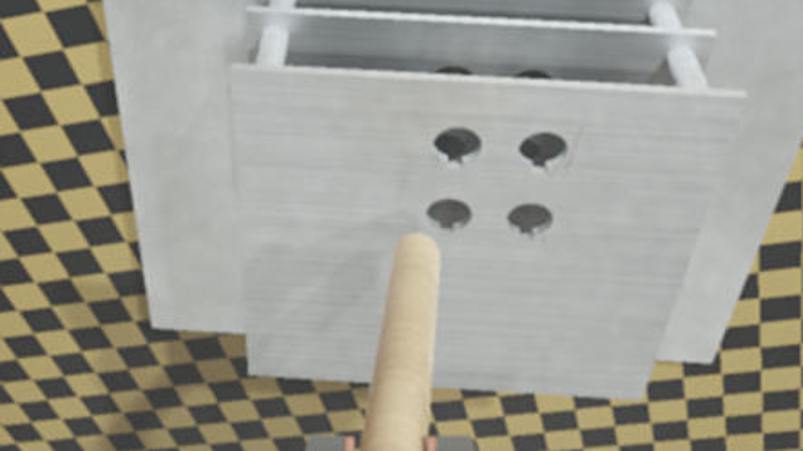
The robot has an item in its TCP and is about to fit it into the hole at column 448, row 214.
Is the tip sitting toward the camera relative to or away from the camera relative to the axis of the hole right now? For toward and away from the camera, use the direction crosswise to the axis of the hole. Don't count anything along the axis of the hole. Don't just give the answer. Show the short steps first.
Tip at (416, 254), hole at (448, 214)
Gap along the axis ≈ 12.9 mm
Pushed straight in, it lands at (415, 199)
Its miss has a component of 16.0 px toward the camera
Scale that way ≈ 3.7 px/mm
Offset = 16.0 / 3.7 = 4.3 mm
Answer: Toward

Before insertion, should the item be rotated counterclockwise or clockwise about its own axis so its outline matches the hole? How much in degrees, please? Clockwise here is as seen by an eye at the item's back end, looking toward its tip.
1° clockwise

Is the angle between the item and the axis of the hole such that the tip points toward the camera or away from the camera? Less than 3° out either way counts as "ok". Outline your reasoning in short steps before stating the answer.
If it were straight, the item would be seen about 50° from end-on
It's seen about 29° from end-on
Its back end leans 50 - 29 = 21° toward the camera, so its tip points away from the camera
Answer: Away

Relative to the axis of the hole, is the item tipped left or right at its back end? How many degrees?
3° left

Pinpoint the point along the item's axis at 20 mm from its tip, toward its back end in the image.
(408, 320)

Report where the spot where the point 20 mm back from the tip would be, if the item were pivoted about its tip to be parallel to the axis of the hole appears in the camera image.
(418, 358)
